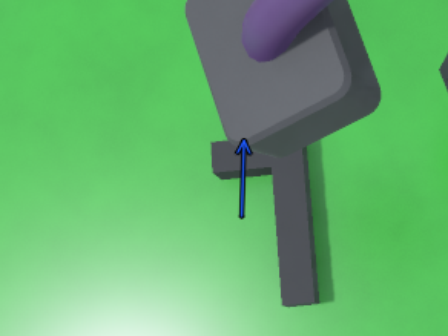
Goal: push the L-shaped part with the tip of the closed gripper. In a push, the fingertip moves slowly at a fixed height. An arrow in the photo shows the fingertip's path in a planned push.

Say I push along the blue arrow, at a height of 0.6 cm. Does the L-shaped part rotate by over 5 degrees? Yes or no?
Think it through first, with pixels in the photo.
The push goes from (241, 216) to (244, 140).
In the photo, it goes mostly up.
The center of mass is at (281, 204).
The push's line passes left of the center of mass.
Pushing up, left of the center of mass, turns it clockwise.
Answer: Yes
